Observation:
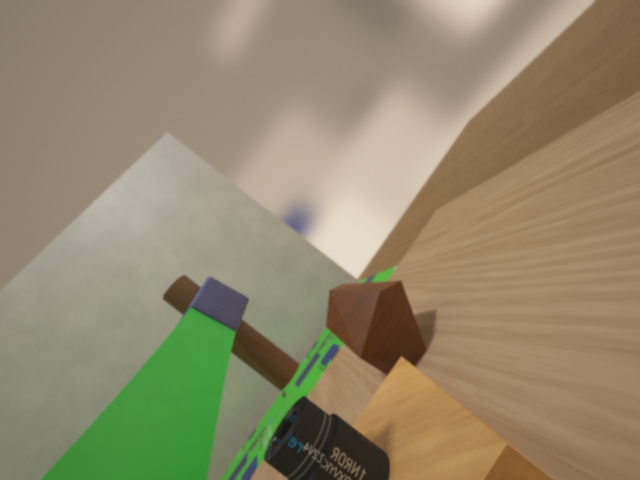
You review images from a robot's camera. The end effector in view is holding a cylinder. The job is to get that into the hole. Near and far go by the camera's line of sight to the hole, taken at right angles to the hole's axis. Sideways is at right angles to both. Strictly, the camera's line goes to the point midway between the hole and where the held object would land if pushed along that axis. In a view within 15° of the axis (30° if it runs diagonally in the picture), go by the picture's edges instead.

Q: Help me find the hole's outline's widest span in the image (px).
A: 41 px
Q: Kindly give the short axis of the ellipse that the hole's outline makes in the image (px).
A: 8 px
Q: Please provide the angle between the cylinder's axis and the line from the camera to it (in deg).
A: 81°
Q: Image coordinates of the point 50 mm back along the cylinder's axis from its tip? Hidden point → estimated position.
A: (202, 308)
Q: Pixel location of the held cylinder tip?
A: (290, 377)
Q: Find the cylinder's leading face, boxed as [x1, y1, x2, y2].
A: [280, 363, 299, 391]
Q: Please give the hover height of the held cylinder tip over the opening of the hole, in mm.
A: 9.8 mm
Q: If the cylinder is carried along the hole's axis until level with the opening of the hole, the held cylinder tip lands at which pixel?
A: (307, 390)
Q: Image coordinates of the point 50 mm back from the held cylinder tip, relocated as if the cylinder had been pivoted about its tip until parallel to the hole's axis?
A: (202, 308)
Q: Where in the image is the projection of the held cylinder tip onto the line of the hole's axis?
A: (267, 412)
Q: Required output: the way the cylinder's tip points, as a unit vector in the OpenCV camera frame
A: [0.79, 0.61, -0.01]
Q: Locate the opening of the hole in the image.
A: (285, 426)
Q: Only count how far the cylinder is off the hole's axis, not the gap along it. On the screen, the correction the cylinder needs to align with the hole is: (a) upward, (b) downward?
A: (b) downward
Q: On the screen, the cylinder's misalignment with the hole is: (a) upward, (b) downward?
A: (a) upward
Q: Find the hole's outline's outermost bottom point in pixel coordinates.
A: (273, 444)
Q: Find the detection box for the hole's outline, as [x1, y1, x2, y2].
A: [273, 409, 296, 445]
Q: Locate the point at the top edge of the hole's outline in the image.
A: (296, 409)
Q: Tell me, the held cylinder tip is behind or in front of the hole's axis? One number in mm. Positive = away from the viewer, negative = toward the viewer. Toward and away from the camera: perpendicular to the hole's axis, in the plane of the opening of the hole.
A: 2.7
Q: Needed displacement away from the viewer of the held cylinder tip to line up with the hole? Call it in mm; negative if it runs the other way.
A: -2.7
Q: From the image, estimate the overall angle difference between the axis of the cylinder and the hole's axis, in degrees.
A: 0°
